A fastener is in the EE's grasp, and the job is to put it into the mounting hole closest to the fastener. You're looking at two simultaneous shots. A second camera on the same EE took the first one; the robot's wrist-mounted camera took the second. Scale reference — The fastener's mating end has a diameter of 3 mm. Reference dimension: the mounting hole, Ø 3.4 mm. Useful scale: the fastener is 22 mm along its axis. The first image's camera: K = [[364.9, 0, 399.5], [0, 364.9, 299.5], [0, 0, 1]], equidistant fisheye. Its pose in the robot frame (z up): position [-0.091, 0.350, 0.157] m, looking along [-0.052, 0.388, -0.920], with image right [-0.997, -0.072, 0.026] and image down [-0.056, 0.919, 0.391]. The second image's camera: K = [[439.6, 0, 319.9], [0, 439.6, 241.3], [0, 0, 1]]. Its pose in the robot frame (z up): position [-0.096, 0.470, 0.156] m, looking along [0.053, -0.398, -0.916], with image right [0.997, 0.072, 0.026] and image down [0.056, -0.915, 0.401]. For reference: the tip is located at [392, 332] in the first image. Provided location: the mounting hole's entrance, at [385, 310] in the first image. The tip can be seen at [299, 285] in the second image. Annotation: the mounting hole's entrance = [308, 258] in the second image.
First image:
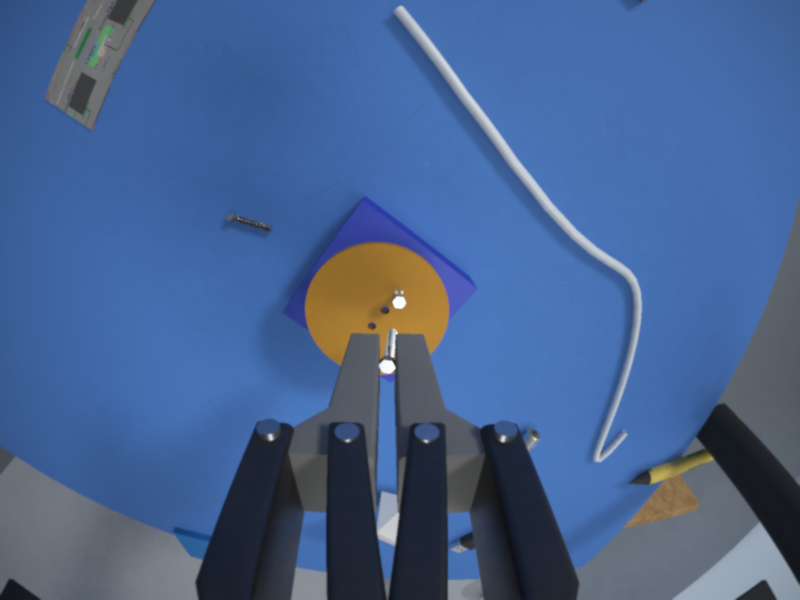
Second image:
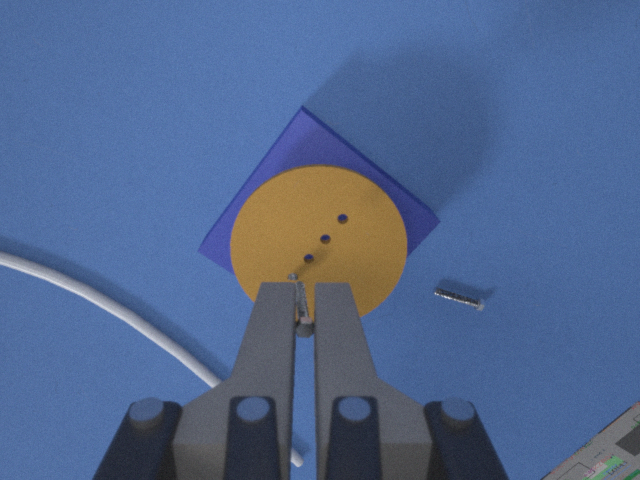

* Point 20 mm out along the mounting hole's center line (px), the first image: [384, 335]
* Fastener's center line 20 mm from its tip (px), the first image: [387, 363]
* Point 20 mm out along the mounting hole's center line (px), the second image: [309, 290]
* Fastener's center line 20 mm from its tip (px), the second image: [304, 326]
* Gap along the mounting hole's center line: 17.6 mm
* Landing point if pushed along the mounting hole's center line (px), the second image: [300, 258]
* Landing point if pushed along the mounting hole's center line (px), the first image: [392, 310]
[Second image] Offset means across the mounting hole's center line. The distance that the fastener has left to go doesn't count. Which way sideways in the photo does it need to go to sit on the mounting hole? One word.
right
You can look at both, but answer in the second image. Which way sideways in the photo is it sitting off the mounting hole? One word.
left
